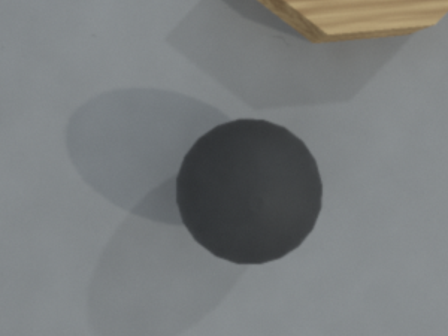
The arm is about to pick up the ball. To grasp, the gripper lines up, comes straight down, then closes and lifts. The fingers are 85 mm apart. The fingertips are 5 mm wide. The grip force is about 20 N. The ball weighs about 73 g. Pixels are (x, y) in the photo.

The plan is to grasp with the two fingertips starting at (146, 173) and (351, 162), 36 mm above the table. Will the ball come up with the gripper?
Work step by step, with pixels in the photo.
Way in: clear.
The fingers overlap it by 25 mm from their tips.
Width at the pads: 57 mm
Once gripped, the pads press on it about 20° from head-on.
Weight: about 73 g
Center of mass: (248, 191), 10 mm horizontally from the middle of where it's gripped
The pads can hold that.
Answer: Yes.
